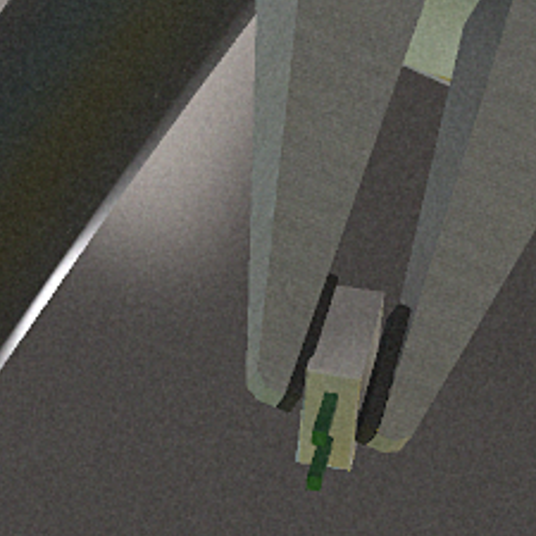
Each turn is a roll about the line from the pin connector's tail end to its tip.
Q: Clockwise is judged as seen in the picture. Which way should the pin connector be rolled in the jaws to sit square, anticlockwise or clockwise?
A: clockwise

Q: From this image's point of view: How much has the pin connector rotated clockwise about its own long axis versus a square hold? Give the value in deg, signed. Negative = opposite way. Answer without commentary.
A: -18.5

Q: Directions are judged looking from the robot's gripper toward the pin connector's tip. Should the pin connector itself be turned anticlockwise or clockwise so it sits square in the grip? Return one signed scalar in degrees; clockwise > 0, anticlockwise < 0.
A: -18.5

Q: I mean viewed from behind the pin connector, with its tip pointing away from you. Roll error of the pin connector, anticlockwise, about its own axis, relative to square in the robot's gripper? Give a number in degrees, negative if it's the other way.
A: -18.5
